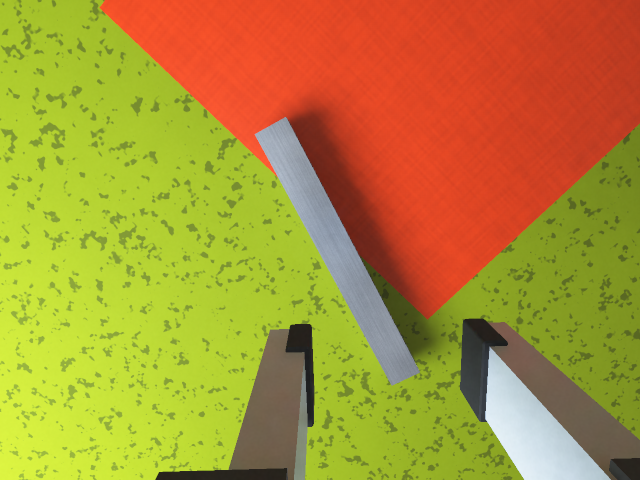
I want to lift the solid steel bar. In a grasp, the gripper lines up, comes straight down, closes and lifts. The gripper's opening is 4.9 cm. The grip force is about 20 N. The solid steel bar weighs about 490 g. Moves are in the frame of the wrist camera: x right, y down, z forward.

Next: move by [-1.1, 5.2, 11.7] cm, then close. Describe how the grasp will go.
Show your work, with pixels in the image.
Open fingertips: [299, 383] and [376, 381]
Their height above the table: 1.2 cm
Way in: a finger hits the solid steel bar at [382, 369].
Answer: A finger hits the solid steel bar on the way in.
